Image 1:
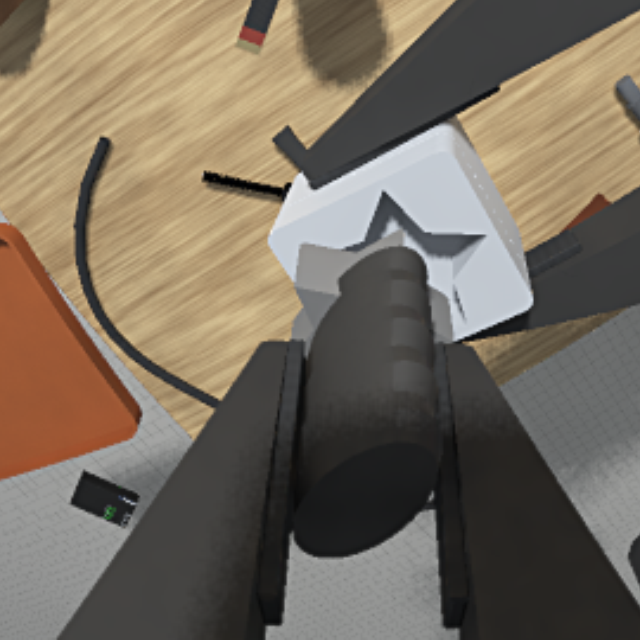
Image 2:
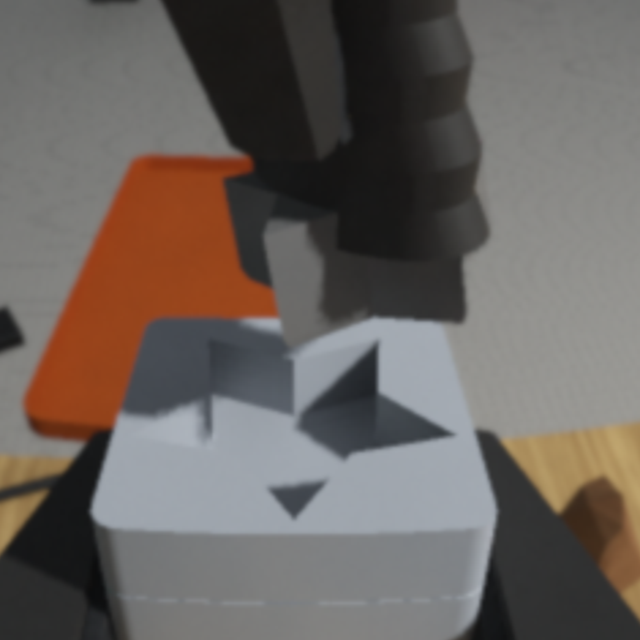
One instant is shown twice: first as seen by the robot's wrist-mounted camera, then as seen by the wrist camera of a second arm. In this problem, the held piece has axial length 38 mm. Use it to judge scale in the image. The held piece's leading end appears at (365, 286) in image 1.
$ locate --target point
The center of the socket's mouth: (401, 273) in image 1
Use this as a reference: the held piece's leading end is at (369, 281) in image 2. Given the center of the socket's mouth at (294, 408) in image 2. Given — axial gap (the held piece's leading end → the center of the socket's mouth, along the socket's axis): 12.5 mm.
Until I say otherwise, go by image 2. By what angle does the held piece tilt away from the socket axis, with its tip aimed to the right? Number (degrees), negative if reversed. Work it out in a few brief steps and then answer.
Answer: Tip at (369, 281)
10 mm back along its center line: (354, 176)
If it were straight, that would be at (373, 174)
The difference has a component of 19.0 px to the left
At about 12.02 px/mm, that's 19.0 / 12.02 = 1.6 mm
Its tail end leans asin(1.6 / 10) = 9° that way, so its tip points to the right
So: 9

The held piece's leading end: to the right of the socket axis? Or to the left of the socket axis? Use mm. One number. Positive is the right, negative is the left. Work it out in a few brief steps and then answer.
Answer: Tip at (369, 281), socket at (294, 408)
Gap along the axis ≈ 12.5 mm
Pushed straight in, it lands at (364, 397)
Its miss has a component of 69.9 px to the right
Scale that way ≈ 10.77 px/mm
Offset = 69.9 / 10.77 = 6.5 mm
So: 6.5

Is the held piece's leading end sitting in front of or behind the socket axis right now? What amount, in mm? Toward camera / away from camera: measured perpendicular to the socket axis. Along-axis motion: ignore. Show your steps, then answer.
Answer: Image 2: tip at (369, 281), socket at (294, 408)
Image 1: tip at (365, 286), socket at (401, 273)
Let g be the gap along the axis, d the offset away from image 2's camera, and s the offset to the right in image 2
s ≈ 6.5 mm
In image 2 it looks 11.1 mm out along the axis: 0.81 g + 0.59 d - 0.03 s = 11.1
In image 1 it looks -5.0 mm across the axis (right is positive): -0.86 d - 0.51 s = -5.0
Solving: g = 12.5 mm, d = 2.0 mm
So: Behind, 2.0 mm

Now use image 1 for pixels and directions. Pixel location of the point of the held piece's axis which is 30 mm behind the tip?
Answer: (362, 451)

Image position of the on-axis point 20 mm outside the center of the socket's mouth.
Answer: (394, 346)

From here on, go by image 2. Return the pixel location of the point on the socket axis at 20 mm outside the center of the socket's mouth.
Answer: (294, 209)

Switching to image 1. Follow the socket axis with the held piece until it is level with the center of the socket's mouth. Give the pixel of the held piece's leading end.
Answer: (372, 245)

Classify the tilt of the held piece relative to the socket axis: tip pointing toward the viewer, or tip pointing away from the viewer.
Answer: Toward

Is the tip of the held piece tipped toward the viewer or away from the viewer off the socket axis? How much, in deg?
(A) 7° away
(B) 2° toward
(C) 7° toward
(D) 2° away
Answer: C
